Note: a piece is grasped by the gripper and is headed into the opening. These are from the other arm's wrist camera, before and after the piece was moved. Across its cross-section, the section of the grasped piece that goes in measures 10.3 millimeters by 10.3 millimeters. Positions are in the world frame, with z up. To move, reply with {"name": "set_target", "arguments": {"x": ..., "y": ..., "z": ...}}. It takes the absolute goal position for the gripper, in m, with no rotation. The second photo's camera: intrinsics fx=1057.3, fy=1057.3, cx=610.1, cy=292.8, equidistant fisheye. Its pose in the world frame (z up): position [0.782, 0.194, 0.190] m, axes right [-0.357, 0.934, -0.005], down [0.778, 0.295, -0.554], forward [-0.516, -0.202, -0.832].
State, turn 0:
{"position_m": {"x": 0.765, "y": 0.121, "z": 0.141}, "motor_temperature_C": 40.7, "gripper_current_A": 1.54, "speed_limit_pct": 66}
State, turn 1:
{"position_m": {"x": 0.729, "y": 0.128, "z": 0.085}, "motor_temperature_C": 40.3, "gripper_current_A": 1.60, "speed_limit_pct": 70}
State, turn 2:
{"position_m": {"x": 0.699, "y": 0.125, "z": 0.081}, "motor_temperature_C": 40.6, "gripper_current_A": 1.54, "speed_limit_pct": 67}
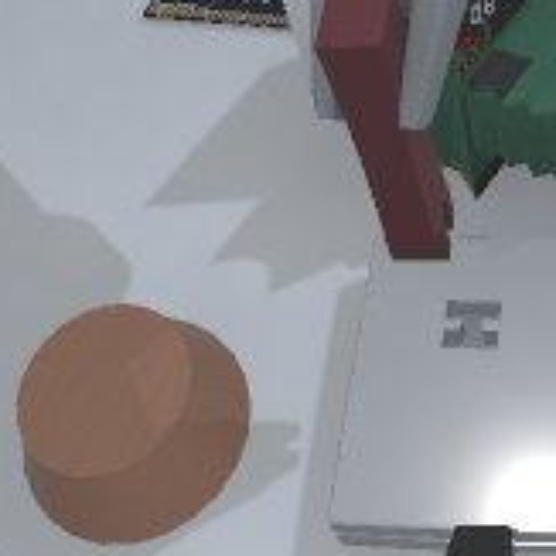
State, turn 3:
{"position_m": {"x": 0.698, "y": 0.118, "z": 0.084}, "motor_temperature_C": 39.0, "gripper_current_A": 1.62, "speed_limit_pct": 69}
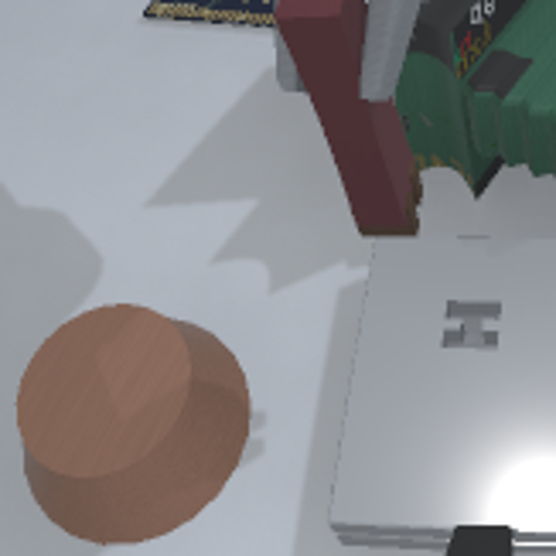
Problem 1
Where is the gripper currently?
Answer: {"x": 0.698, "y": 0.118, "z": 0.084}
